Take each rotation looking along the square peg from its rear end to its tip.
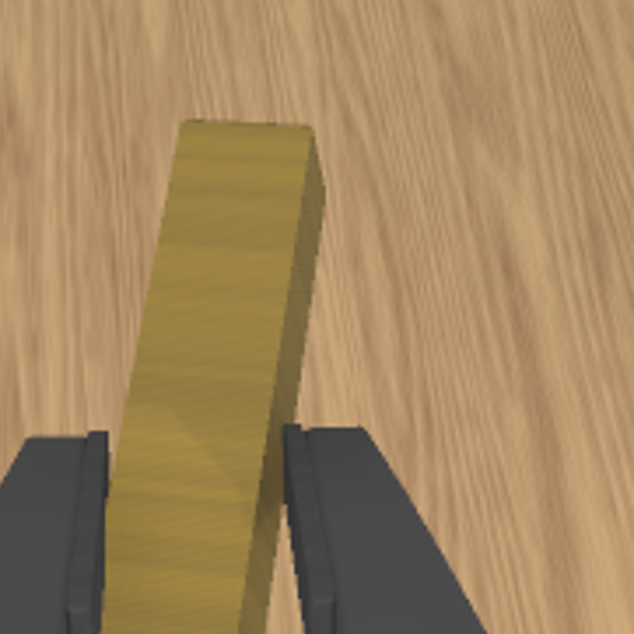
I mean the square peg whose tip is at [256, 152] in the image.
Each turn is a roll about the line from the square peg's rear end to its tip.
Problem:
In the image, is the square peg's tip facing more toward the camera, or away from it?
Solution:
Away
